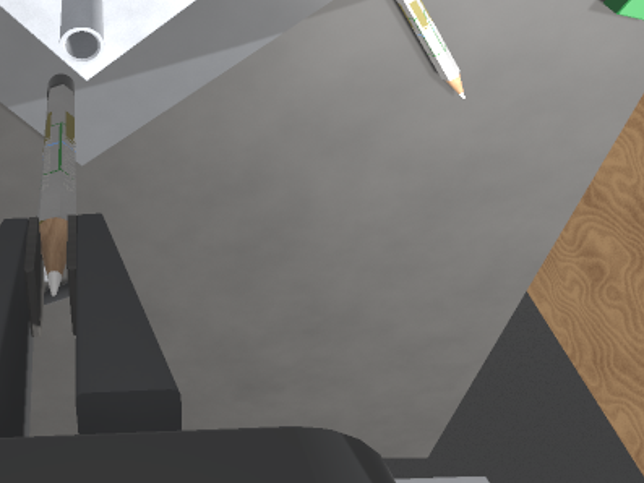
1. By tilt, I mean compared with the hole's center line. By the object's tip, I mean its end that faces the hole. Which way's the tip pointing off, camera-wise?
Away from the camera.

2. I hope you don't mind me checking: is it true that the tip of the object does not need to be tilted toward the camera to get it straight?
No

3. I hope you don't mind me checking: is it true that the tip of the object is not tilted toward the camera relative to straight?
Yes

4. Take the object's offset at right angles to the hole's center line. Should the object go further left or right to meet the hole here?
right

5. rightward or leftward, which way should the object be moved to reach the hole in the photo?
rightward
